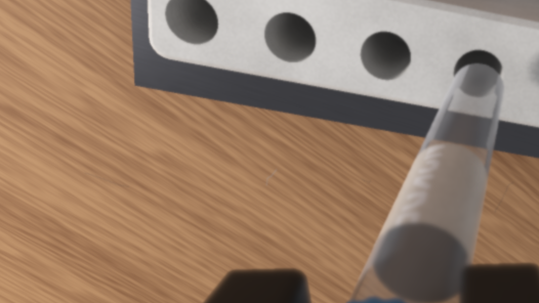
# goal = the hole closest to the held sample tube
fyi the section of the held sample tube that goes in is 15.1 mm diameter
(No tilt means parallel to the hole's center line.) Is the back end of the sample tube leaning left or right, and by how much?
Left, 6°
